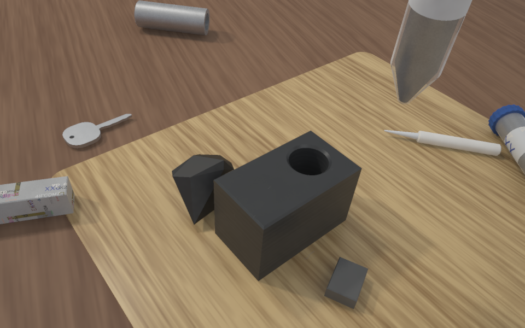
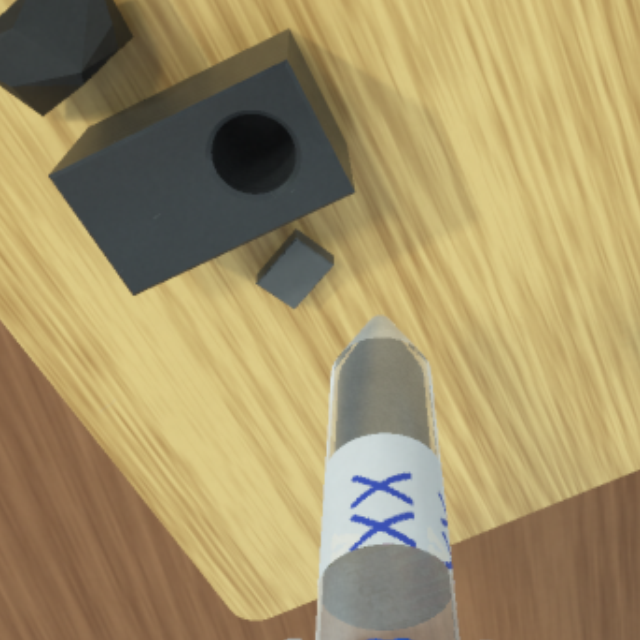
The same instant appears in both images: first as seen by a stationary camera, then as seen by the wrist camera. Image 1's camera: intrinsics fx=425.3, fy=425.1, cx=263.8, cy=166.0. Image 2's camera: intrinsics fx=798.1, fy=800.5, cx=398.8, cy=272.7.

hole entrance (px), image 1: (309, 159)
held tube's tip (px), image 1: (403, 100)
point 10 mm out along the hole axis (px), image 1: (311, 147)
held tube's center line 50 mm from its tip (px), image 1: (434, 12)
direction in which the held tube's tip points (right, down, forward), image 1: [-0.02, 0.64, 0.77]
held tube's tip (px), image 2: (379, 324)
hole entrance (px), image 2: (253, 156)
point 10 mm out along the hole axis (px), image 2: (252, 167)
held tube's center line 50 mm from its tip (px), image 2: (383, 463)
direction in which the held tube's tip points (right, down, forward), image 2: [-0.03, -0.53, 0.85]
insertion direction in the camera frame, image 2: [-0.11, -0.45, 0.89]
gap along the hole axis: 60.5 mm
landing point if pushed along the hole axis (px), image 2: (363, 232)
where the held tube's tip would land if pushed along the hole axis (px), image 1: (375, 181)
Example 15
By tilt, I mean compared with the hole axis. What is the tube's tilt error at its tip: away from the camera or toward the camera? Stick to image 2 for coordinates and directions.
The tip is off by 6° toward the camera.
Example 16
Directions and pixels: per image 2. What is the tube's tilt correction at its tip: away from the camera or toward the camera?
The tip needs 6° away from the camera.
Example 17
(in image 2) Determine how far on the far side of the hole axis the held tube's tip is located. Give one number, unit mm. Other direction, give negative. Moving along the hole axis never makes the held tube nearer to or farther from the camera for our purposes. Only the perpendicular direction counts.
26.8
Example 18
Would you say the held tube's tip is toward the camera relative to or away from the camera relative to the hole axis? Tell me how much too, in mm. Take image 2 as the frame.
away, 26.8 mm
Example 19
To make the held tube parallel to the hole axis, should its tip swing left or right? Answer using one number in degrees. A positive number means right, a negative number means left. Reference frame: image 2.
-4
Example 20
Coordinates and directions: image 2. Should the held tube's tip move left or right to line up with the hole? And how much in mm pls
left, 34.4 mm
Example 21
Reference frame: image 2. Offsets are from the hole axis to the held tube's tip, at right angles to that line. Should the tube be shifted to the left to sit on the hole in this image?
Yes
